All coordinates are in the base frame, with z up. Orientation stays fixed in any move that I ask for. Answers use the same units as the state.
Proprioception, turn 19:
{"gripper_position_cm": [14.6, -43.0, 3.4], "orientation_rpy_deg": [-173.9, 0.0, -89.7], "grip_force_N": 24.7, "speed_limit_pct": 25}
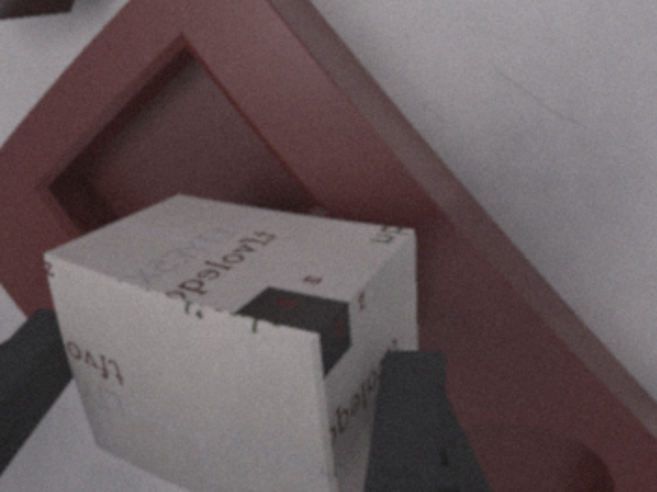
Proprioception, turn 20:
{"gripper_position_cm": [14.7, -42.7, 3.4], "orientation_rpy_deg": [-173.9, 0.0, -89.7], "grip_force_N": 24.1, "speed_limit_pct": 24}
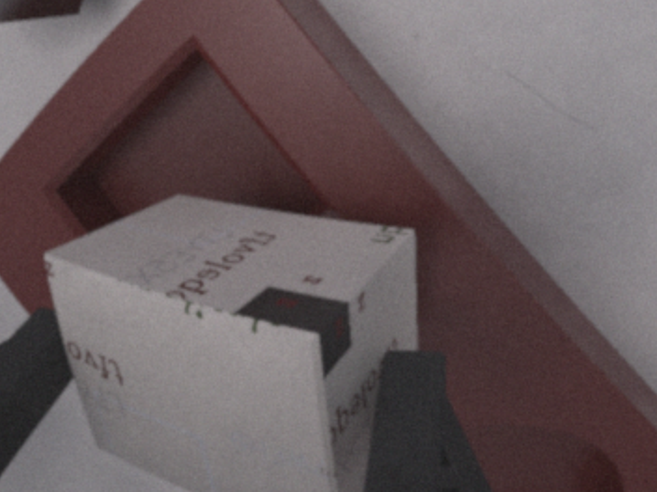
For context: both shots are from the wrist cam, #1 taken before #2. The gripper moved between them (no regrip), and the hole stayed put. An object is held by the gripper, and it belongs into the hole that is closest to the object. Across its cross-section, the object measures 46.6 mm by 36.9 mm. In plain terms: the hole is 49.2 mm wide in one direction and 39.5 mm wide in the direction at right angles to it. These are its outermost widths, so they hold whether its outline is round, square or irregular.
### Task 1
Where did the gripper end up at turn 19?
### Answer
[14.6, -43.0, 3.4]

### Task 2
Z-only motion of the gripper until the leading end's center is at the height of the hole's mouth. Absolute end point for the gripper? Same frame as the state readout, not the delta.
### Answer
[14.7, -42.7, 2.3]
